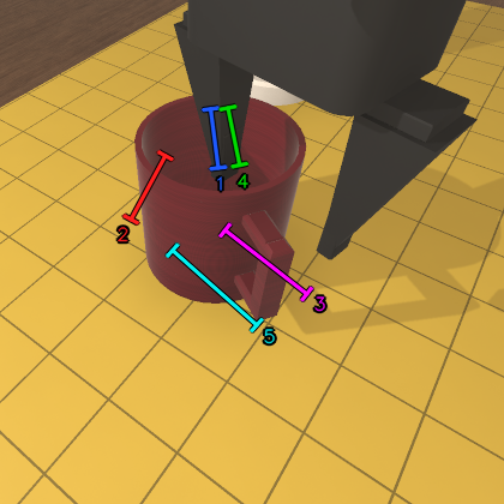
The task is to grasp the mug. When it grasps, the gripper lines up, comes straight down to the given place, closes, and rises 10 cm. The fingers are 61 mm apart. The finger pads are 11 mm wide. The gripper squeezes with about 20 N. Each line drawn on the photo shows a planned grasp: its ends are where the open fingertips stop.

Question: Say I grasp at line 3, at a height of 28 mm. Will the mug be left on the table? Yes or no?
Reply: No
